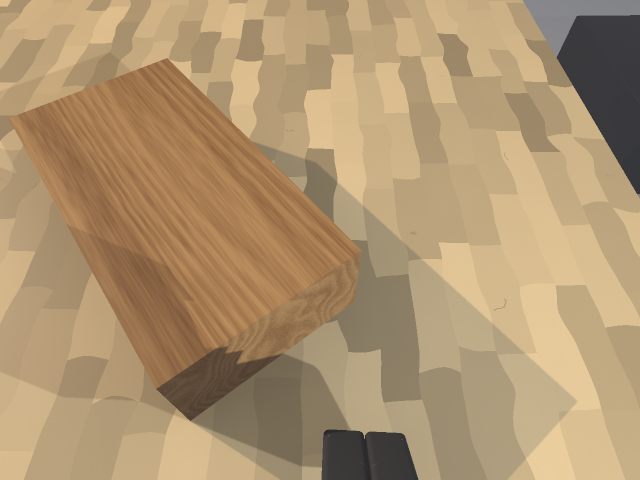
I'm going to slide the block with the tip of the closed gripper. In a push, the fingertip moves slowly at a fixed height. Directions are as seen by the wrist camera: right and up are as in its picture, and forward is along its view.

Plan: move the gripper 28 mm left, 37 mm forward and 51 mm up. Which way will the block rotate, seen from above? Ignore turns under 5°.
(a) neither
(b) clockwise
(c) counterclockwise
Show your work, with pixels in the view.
The push goes from (363, 462) to (269, 256).
In the view, it goes mostly up.
The center of mass is at (176, 207). Projected to the push's height, it's at (180, 217).
The push's line passes right of the center of mass.
Pushing up, right of the center of mass, turns it counterclockwise.
Answer: c

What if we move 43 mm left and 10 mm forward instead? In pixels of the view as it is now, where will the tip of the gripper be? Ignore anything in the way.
(204, 444)
